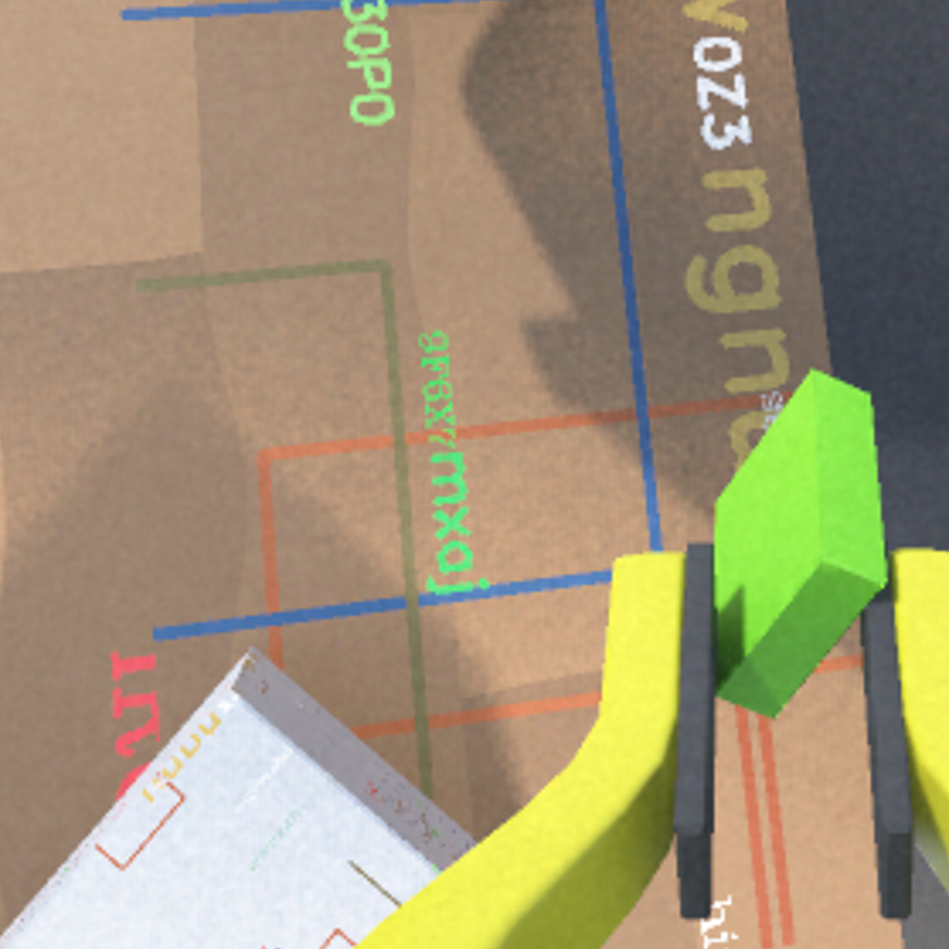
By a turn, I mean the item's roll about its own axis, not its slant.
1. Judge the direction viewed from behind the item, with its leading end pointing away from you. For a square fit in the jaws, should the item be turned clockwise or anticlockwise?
Anticlockwise

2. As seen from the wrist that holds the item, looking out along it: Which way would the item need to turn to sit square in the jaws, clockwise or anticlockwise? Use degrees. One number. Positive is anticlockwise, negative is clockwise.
30

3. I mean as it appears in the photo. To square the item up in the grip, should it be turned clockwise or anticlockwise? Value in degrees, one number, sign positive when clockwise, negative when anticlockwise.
-30

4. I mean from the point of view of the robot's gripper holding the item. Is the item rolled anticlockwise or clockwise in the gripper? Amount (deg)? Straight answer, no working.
Clockwise, 30 degrees
